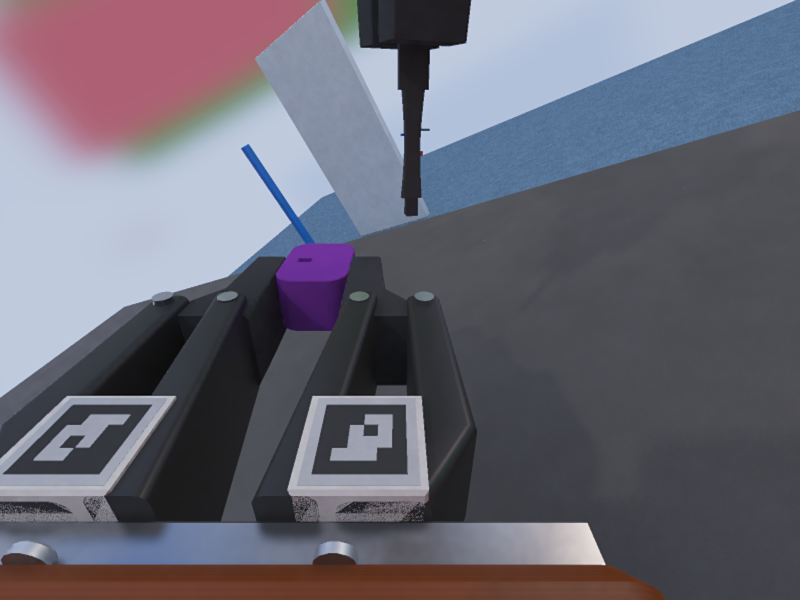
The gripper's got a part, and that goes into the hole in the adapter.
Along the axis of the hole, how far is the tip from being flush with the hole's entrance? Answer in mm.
10.5 mm

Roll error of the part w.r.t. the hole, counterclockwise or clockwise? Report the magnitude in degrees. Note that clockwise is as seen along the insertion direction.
Can't tell exactly from this view: probably between 8° clockwise and 32° counterclockwise. I'd look again from closer, or from another side.

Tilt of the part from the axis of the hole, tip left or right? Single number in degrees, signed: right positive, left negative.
0

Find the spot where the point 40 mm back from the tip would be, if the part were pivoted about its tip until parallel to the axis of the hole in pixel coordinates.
(413, 69)

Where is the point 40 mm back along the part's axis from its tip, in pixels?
(413, 69)

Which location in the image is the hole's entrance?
(304, 260)

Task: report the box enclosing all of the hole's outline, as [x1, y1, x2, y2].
[296, 258, 312, 261]

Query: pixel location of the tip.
(410, 215)

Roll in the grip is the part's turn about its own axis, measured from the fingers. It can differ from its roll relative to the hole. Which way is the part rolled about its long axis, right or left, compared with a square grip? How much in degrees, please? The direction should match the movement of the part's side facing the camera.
Hard to tell from this view: probably between 30° left and 10° right. A closer look or another angle would help.

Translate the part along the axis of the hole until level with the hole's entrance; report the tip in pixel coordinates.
(410, 246)

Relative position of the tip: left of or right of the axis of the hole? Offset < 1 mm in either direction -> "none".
right

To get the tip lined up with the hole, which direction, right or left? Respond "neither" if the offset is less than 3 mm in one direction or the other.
left

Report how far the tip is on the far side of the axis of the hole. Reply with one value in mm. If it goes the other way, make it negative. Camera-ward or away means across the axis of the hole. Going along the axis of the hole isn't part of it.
8.5

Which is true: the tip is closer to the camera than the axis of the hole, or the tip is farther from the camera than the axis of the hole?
farther
